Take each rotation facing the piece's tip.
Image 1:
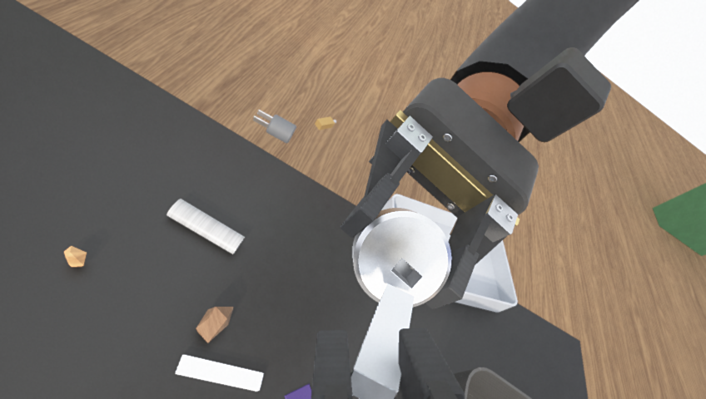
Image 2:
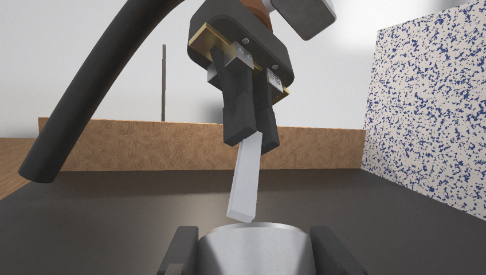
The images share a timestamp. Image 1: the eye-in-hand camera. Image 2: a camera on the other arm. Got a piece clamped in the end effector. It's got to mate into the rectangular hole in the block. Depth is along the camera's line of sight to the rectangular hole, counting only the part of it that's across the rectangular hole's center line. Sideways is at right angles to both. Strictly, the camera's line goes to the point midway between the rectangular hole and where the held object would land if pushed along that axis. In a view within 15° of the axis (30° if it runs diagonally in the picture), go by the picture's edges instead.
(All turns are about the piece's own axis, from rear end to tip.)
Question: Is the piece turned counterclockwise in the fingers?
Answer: Yes
